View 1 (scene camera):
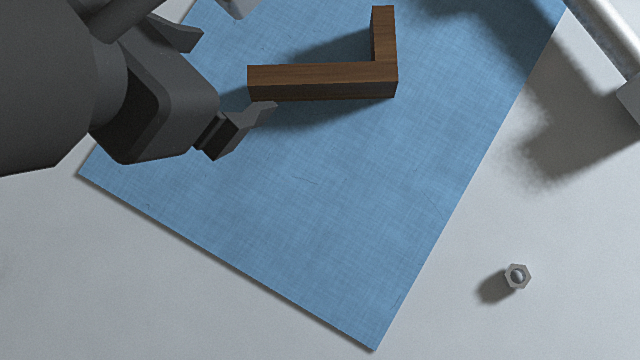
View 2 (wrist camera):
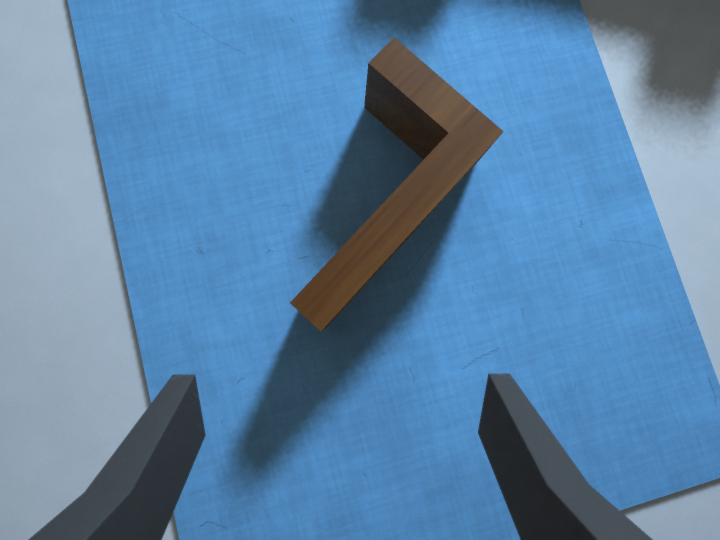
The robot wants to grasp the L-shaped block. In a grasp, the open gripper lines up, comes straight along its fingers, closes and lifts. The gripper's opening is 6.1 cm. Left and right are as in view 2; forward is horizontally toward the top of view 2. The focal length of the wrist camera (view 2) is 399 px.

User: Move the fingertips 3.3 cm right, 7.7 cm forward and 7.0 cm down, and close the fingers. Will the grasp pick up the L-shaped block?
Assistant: Yes

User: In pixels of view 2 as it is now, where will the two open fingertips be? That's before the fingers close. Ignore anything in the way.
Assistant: (350, 177) and (495, 179)

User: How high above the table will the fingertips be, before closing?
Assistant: 1.9 cm

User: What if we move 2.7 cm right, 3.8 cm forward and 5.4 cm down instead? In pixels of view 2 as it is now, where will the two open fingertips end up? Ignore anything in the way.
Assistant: (335, 265) and (501, 266)

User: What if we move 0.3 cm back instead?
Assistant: (200, 418) and (483, 416)

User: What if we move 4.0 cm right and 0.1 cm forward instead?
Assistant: (385, 401) and (657, 400)

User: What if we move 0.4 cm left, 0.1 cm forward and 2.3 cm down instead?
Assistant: (214, 382) and (438, 381)

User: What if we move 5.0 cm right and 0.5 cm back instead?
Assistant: (435, 426) and (706, 423)

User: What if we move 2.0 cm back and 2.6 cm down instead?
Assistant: (230, 462) and (453, 459)

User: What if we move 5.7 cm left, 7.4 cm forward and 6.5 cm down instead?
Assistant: (122, 177) and (279, 179)
